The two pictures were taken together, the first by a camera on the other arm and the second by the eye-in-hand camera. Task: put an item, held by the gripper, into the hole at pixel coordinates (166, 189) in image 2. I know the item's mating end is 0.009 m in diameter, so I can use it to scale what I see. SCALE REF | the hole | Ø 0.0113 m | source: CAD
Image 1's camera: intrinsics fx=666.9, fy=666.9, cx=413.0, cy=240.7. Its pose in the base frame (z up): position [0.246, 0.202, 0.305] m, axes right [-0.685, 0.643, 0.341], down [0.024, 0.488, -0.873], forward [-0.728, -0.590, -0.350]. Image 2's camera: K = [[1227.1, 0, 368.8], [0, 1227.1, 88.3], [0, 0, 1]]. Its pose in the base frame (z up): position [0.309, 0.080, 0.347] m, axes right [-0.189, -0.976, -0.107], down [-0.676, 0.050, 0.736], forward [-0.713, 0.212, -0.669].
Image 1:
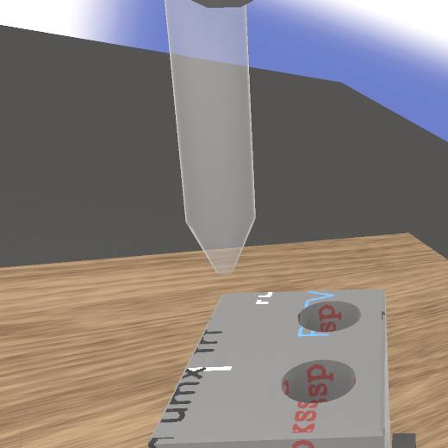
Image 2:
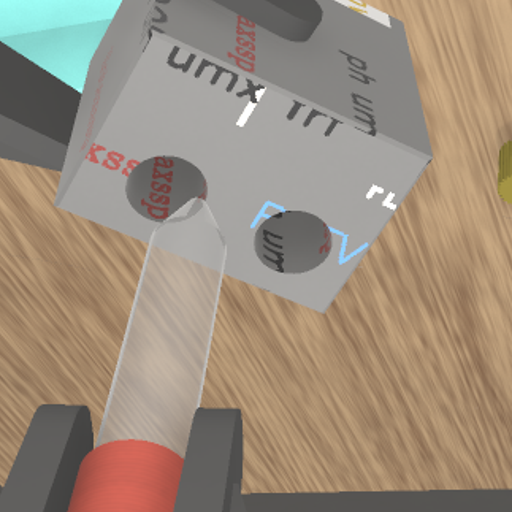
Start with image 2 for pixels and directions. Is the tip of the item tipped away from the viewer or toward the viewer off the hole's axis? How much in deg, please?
2.7 deg toward
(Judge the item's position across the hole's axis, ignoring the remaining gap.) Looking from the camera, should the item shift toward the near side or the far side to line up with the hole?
Far side
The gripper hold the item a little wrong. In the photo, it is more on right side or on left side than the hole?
Right side
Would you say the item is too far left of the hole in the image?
No
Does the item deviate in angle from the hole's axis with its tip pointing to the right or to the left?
Right
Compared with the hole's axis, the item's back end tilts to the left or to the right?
Left
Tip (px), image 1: [224, 271]
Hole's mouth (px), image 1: [318, 380]
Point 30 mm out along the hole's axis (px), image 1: [303, 191]
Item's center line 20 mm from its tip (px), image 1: [215, 132]
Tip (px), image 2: [197, 205]
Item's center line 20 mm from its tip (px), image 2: [173, 316]
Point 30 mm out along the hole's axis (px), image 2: [149, 333]
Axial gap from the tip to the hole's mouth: 18.7 mm
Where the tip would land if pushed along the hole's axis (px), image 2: [203, 125]
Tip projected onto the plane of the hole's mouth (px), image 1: [240, 383]
